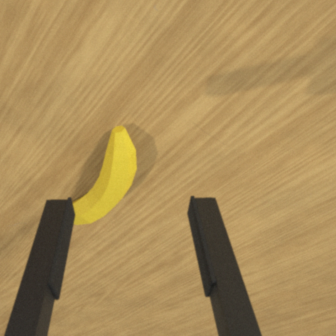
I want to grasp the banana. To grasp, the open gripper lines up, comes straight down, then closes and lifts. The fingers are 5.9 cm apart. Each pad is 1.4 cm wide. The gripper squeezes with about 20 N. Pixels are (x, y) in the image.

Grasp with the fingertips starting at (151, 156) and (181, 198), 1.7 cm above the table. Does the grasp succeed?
No.
